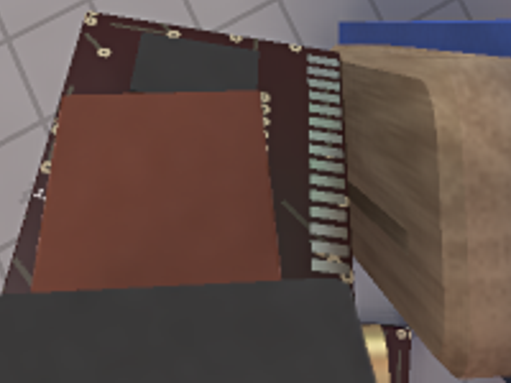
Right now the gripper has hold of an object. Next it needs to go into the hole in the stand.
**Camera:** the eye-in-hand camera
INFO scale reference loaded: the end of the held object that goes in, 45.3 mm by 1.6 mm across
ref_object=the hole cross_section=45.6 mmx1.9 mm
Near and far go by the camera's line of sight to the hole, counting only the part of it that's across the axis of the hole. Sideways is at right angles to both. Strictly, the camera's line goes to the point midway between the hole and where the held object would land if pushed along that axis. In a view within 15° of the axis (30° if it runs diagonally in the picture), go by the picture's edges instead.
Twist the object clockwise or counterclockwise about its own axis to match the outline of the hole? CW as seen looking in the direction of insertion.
Counterclockwise
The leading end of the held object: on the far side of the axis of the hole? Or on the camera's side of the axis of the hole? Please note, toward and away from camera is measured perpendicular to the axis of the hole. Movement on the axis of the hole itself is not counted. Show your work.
Leading end at (348, 211), hole at (359, 199)
Gap along the axis ≈ 2.6 mm
Pushed straight in, it lands at (373, 210)
Its miss has a component of 13.9 px towards the camera
Scale that way ≈ 1.78 px/mm
Offset = 13.9 / 1.78 = 7.8 mm
So: Camera's side
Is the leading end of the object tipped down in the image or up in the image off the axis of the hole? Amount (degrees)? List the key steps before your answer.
Leading end at (348, 211)
30 mm back along its center line: (45, 166)
If it were straight, that would be at (37, 224)
The difference has a component of 57.7 px up in the image
At about 11.43 px/mm, that's 57.7 / 11.43 = 5.0 mm
Its rear end leans asin(5.0 / 30) = 10° that way, so its leading end points down in the image
So: Down, 10°
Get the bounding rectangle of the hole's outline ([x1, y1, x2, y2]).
[326, 161, 408, 256]
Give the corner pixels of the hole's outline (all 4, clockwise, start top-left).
(326, 161), (407, 231), (408, 256), (326, 177)
